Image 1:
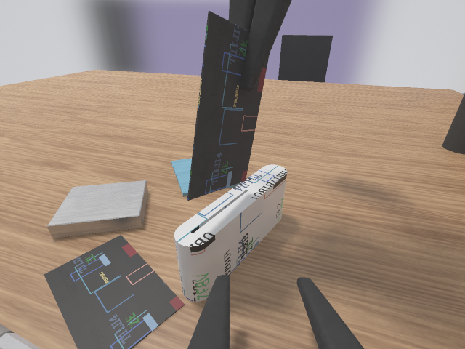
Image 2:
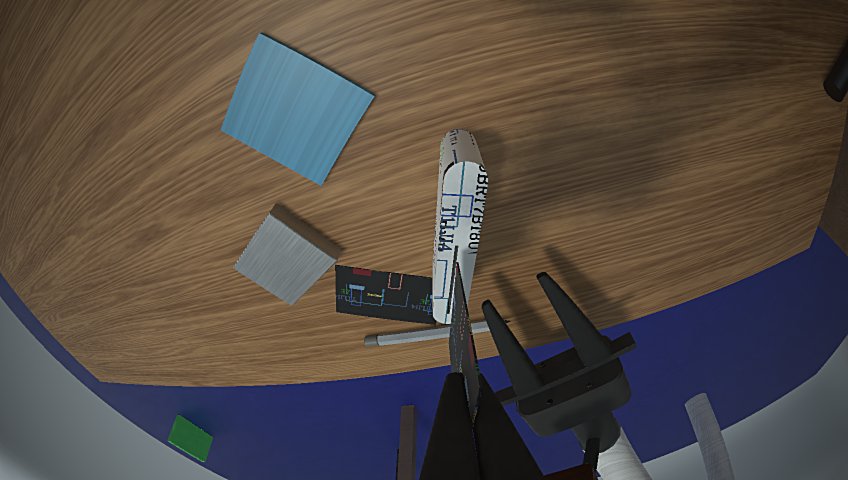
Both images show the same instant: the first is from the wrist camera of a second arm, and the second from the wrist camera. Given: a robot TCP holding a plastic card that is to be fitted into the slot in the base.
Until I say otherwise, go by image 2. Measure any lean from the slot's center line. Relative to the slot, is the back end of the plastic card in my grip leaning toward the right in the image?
Yes
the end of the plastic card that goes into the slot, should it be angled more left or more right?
right
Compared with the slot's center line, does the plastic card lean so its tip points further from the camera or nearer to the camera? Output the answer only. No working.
Further
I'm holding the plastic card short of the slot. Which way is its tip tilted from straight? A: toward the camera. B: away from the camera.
B
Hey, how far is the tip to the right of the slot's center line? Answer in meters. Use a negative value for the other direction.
-0.0002
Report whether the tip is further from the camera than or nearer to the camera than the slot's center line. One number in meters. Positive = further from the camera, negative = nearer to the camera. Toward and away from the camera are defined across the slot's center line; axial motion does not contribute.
0.0019
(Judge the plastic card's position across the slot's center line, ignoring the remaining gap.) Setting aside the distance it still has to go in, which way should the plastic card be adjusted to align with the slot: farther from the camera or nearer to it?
Nearer
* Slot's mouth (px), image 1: (222, 209)
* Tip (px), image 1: (220, 189)
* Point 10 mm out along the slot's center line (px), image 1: (222, 196)
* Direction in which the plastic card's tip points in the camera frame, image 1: [-0.16, 0.94, 0.32]
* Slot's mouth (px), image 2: (452, 282)
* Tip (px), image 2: (453, 305)
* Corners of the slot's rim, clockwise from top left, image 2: (454, 245), (458, 246), (449, 313), (446, 313)
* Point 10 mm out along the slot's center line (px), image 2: (452, 295)
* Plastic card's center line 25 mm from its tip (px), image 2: (457, 333)
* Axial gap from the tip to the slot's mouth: 0.0160 m
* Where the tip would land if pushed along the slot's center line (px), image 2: (451, 285)
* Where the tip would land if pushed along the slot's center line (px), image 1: (220, 210)
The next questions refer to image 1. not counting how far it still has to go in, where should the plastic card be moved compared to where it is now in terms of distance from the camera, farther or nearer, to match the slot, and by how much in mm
farther, 1.5 mm
